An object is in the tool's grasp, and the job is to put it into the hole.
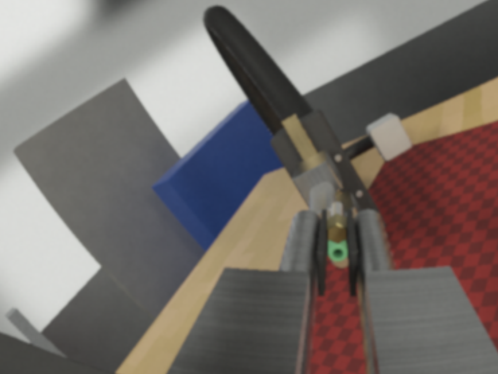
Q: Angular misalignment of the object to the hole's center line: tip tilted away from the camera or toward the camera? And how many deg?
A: 1° toward
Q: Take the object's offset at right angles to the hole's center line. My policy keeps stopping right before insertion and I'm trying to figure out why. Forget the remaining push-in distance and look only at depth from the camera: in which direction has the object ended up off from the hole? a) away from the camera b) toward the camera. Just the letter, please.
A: b
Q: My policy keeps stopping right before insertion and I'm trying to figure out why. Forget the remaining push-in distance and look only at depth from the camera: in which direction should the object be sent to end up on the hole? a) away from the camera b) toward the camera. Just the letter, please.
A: a
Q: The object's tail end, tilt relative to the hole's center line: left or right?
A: Left
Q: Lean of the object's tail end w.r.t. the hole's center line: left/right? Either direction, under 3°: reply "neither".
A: neither
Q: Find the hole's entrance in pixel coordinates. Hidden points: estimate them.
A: [338, 253]
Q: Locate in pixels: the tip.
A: [337, 207]
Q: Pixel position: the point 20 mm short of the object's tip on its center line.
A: [337, 222]
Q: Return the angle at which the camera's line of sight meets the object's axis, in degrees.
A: 18
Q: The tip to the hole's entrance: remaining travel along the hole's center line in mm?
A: 5 mm
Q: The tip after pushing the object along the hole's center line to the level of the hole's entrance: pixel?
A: [336, 203]
